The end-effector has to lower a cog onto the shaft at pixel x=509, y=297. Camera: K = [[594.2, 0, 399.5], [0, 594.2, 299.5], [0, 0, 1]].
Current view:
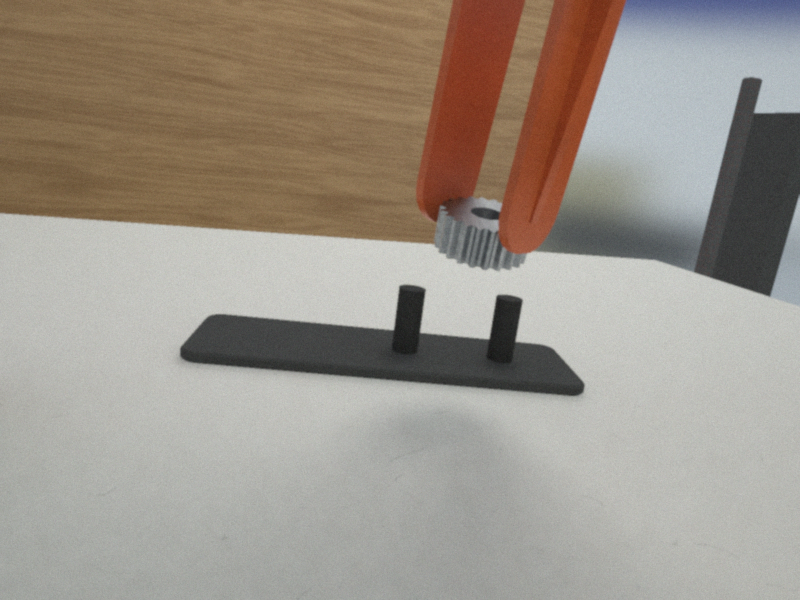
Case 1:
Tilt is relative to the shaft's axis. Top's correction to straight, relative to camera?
14° away from the camera.

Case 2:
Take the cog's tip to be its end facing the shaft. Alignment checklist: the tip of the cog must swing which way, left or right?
right

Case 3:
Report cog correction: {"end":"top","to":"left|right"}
{"end":"top","to":"left"}

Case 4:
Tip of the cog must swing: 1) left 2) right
2

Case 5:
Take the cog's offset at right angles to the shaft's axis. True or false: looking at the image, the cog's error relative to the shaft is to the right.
False

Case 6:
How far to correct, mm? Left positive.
-11.1 mm

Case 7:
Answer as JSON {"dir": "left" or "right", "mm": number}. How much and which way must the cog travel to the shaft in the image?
{"dir": "right", "mm": 11.1}

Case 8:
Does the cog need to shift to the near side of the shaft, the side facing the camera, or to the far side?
far
